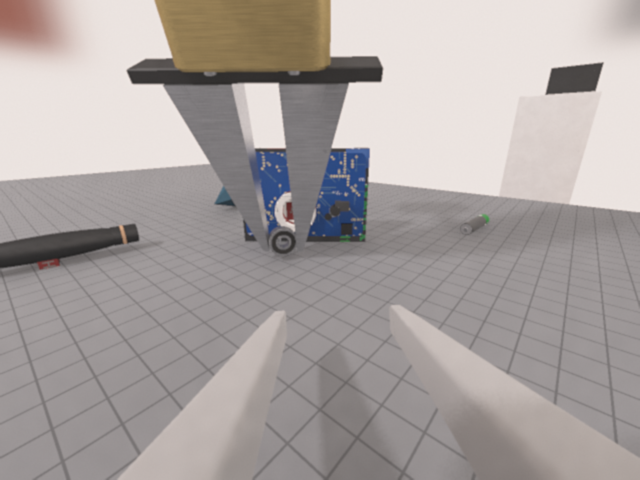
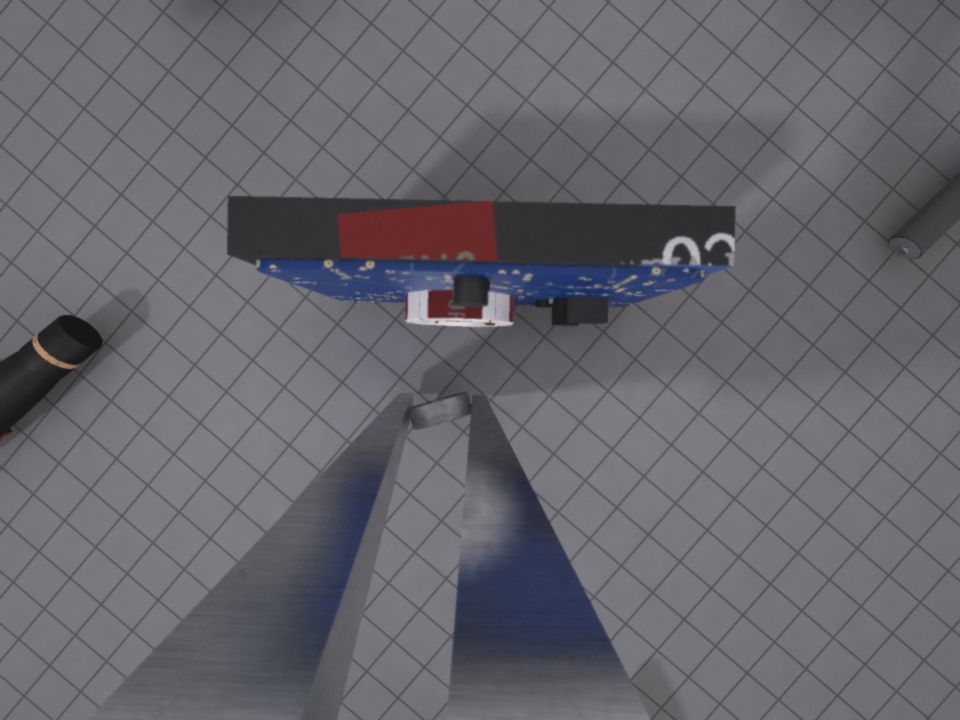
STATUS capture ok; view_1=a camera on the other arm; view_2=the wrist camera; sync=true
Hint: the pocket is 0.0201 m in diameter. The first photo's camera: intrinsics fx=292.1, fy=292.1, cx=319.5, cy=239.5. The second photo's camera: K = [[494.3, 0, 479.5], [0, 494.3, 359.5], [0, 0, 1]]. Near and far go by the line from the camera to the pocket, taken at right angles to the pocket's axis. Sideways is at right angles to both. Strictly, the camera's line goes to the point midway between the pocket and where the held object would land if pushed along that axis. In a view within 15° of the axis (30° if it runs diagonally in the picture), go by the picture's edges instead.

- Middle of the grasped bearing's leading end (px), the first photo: (282, 239)
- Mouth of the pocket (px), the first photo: (295, 212)
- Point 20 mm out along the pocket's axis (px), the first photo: (292, 219)
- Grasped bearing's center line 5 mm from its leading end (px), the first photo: (283, 241)
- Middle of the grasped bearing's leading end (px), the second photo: (437, 400)
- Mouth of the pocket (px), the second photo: (459, 323)
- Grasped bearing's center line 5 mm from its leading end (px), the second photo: (442, 415)
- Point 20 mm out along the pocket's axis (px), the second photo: (457, 392)
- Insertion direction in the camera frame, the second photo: [0.02, -1.00, -0.02]
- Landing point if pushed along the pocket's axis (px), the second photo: (439, 325)
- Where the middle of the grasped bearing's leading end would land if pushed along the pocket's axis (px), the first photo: (286, 229)
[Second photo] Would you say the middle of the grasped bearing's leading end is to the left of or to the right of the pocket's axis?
Left
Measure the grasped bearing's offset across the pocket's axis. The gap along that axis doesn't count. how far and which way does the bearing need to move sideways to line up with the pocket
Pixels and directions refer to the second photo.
6 mm right
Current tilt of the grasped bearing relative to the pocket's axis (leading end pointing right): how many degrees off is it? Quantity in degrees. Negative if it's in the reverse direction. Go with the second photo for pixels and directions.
-17
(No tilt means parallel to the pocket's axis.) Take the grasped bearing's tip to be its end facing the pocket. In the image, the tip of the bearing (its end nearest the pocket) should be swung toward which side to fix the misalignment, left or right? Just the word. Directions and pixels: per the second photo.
right
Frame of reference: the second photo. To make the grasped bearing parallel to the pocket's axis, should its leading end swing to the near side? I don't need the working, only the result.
Yes
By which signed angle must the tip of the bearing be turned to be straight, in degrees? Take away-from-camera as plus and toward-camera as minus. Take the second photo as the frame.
-3°
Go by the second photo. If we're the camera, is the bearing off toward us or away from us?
away from us
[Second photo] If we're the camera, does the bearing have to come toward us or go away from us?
toward us
